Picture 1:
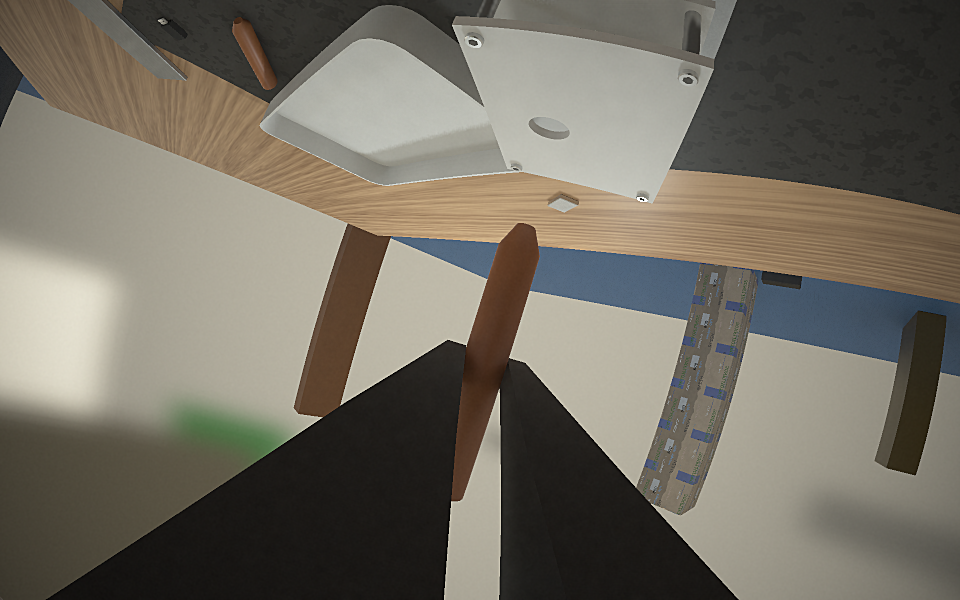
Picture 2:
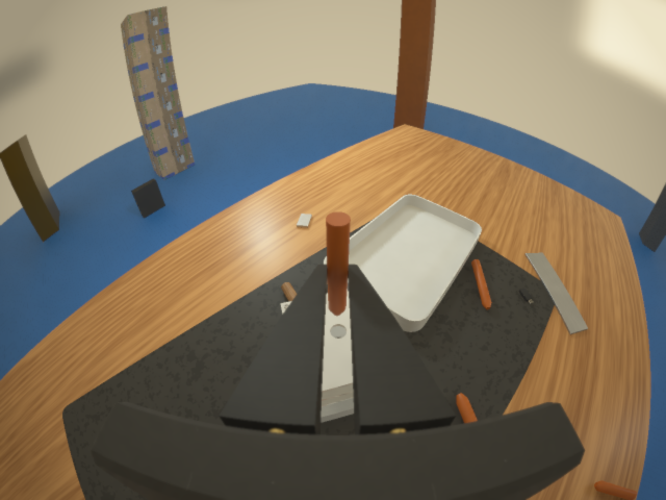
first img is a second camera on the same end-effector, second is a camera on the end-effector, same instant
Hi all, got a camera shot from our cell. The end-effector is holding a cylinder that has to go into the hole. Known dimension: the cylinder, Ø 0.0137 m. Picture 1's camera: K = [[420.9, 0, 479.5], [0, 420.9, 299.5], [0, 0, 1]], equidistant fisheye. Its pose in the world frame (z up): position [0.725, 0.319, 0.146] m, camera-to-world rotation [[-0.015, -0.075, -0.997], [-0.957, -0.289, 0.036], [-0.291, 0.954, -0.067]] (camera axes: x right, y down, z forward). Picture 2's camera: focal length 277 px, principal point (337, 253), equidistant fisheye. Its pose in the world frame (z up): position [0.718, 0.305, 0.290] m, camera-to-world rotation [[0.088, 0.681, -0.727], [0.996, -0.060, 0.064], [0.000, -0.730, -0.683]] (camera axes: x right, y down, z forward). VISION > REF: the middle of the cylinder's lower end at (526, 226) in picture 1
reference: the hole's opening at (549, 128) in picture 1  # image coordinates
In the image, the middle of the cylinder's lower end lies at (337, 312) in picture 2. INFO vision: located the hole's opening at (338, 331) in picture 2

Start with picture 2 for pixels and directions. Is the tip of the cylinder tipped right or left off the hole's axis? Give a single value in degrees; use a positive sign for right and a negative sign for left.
0
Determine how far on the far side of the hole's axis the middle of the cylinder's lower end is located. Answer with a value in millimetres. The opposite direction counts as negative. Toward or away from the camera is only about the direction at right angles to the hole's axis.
-7
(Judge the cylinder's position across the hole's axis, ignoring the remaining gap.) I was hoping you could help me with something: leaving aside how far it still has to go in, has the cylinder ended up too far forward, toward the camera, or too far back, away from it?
forward
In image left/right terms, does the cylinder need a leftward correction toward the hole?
No
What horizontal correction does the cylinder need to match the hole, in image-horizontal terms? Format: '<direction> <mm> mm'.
right 1 mm
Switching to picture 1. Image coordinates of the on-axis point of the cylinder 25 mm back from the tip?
(503, 301)
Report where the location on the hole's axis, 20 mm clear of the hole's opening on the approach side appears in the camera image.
(535, 176)
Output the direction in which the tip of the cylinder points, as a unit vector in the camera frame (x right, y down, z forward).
[0.30, -0.95, 0.07]
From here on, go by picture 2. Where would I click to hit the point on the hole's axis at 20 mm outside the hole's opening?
(338, 319)
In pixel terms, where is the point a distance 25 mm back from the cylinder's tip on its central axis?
(337, 292)
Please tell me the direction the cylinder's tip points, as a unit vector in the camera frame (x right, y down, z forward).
[-0.01, 0.73, 0.68]
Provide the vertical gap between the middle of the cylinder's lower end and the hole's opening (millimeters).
40
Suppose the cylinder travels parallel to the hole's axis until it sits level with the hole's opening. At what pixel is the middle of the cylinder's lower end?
(337, 338)
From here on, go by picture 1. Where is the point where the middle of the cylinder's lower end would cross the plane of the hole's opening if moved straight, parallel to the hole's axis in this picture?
(556, 120)
